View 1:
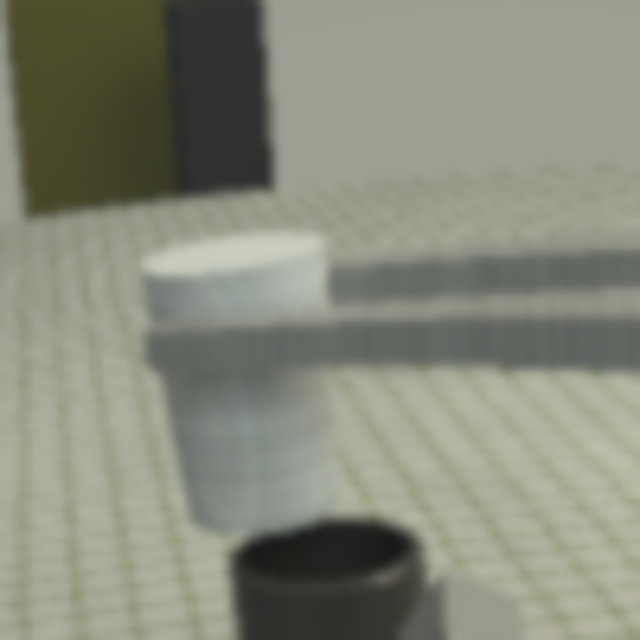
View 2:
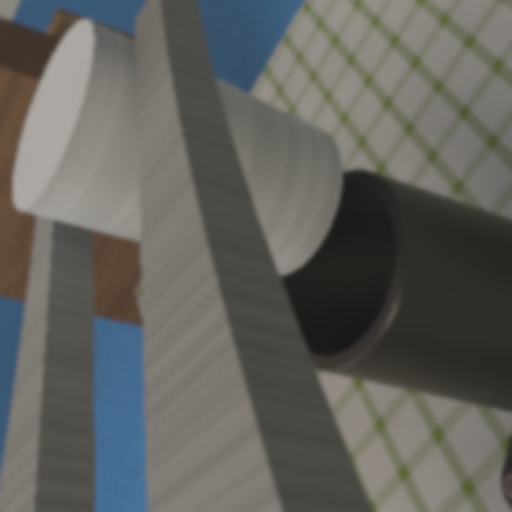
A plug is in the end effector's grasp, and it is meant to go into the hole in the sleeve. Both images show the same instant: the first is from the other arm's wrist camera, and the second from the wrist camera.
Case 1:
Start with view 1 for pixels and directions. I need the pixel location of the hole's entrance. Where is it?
[326, 550]

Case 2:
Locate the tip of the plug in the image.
[264, 506]

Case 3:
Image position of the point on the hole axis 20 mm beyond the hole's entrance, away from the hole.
[317, 431]

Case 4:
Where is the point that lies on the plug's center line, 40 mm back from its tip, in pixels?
[232, 263]

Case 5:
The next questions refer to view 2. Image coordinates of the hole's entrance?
[334, 267]

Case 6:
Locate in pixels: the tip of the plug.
[293, 200]

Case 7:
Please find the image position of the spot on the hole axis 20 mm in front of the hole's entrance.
[225, 236]

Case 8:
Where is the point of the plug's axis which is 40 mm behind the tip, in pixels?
[61, 118]

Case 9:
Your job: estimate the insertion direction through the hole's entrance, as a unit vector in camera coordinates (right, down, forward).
[0.88, 0.27, 0.39]

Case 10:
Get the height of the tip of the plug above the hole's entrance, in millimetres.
7.1 mm

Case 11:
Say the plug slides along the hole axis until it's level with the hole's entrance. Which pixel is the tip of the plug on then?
[329, 211]

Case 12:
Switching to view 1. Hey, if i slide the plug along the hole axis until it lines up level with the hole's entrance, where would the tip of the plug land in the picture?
[268, 547]

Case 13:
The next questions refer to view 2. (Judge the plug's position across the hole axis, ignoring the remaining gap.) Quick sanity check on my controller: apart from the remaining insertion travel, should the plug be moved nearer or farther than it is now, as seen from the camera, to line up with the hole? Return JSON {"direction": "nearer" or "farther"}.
{"direction": "nearer"}

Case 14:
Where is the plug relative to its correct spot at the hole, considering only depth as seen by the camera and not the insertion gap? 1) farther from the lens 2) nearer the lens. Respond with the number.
1

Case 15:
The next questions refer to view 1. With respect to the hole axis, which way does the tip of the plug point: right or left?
right
